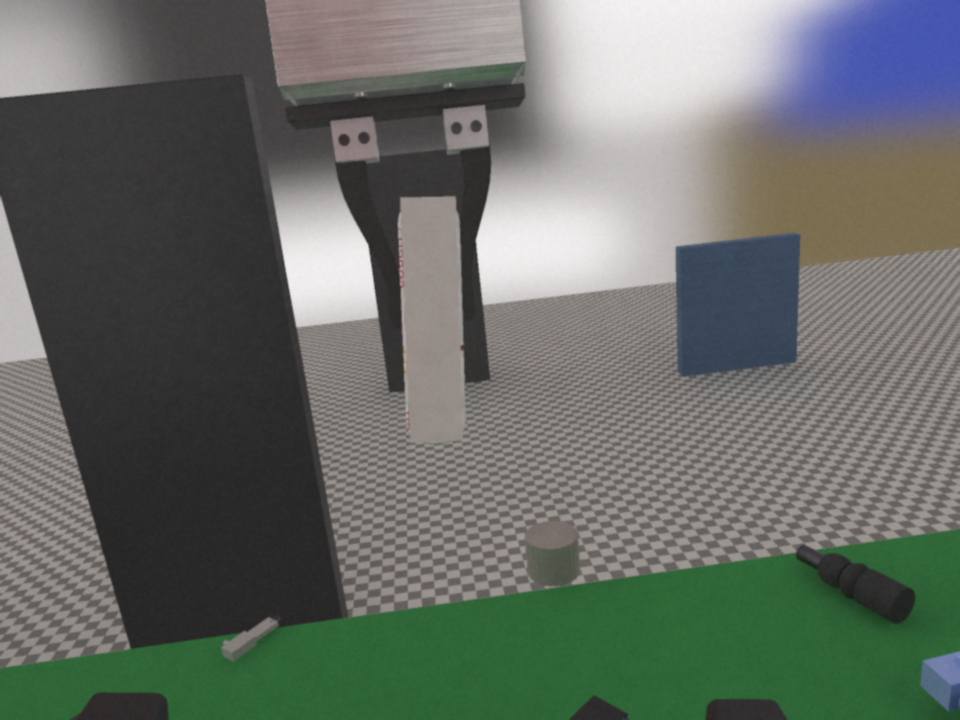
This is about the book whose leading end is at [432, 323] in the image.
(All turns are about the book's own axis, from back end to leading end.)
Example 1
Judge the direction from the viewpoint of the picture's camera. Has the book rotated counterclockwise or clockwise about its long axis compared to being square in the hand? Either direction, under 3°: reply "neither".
Clockwise
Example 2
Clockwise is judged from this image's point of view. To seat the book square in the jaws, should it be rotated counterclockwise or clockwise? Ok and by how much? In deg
5° counterclockwise
